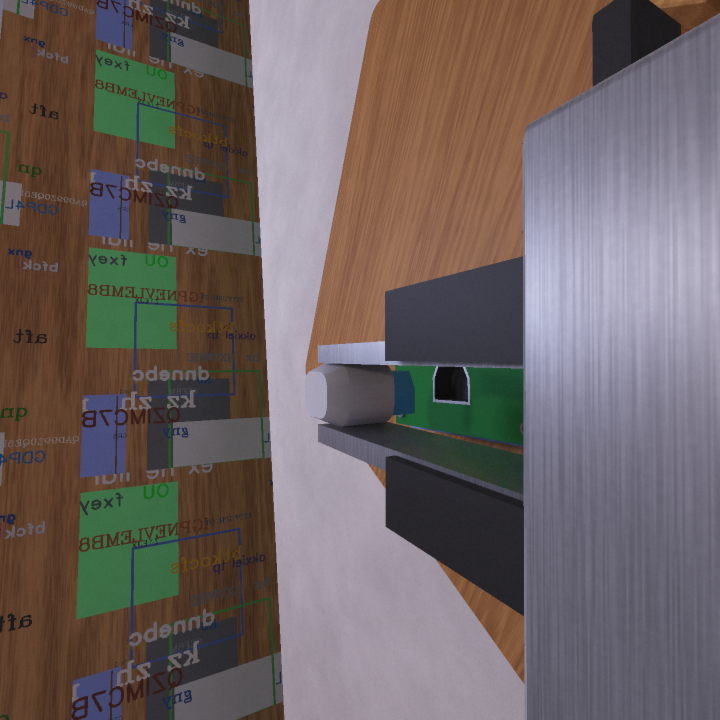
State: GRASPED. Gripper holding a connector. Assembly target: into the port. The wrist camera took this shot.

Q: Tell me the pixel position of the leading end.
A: [398, 390]
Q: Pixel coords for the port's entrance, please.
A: [450, 382]
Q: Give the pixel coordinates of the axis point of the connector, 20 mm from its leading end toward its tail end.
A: [348, 392]
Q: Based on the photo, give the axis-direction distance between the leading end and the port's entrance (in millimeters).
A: 29.1
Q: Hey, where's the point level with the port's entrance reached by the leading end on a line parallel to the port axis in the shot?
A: [461, 388]
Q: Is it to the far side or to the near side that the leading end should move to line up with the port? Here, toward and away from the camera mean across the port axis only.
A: Far side
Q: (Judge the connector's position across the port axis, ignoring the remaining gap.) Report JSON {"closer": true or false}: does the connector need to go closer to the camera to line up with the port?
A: {"closer": false}
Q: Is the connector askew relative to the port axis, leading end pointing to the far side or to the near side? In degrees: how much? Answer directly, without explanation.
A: 1° to the far side
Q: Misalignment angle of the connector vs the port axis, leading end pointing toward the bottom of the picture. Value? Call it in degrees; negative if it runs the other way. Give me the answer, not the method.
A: -1
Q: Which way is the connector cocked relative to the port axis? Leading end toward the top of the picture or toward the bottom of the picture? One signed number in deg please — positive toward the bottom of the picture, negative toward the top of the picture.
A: -1
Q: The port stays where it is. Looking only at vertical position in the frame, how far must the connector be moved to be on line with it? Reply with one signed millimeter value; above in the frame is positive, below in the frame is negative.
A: +2.4 mm
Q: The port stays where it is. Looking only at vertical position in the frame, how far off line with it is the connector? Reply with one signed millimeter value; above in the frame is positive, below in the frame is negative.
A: -2.4 mm
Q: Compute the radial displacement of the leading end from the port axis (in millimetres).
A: 6.6
